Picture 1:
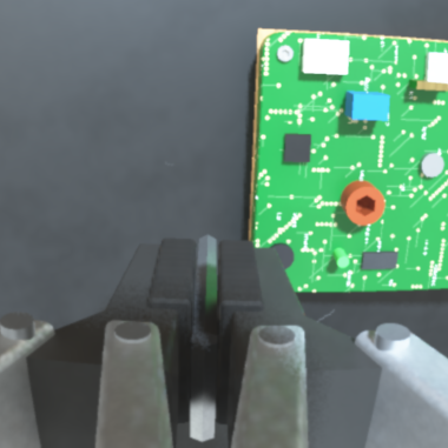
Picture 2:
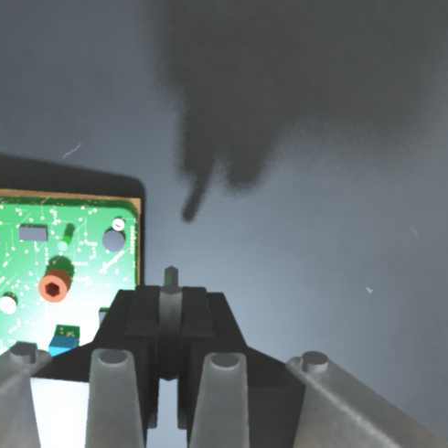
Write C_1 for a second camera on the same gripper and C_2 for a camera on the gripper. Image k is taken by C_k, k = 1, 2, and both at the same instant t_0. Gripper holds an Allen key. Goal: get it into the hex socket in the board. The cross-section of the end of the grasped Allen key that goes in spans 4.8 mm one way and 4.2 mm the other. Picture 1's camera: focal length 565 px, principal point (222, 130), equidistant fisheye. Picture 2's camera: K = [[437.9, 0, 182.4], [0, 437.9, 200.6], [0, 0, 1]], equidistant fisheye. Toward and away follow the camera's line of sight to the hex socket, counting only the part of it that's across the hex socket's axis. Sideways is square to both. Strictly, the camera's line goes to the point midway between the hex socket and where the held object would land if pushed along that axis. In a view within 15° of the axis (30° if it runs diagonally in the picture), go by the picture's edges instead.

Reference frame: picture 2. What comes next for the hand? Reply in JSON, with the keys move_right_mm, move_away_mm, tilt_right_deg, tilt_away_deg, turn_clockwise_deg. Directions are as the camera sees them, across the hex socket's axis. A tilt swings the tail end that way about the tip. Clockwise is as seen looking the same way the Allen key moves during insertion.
{"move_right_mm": -34.4, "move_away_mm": 21.8, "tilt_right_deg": 0, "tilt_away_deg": 0, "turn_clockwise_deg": 0}
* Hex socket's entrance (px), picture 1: (365, 206)
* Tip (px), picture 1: (207, 243)
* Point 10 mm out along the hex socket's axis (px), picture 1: (376, 218)
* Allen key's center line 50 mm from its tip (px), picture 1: (204, 349)
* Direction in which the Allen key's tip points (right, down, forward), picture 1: [-0.01, -0.16, 0.99]
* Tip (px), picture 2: (171, 272)
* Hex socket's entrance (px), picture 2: (52, 289)
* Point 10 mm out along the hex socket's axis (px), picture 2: (44, 302)
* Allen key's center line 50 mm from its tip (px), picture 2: (168, 363)
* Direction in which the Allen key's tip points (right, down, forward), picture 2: [-0.01, -0.23, 0.97]
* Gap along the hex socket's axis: 3 mm
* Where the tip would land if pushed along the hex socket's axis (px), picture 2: (171, 268)
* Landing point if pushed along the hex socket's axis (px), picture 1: (207, 239)
